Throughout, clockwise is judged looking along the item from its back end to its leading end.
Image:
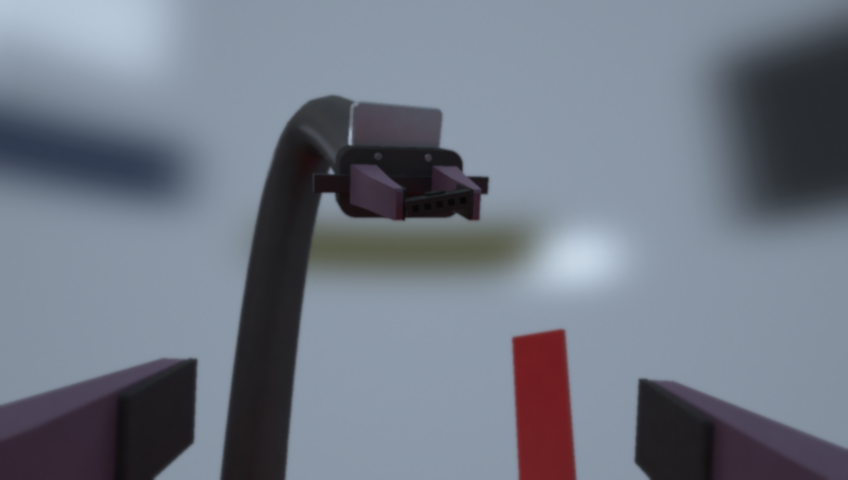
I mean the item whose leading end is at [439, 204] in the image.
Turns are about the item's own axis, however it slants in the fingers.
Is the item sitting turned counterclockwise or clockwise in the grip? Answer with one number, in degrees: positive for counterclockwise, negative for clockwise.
-10
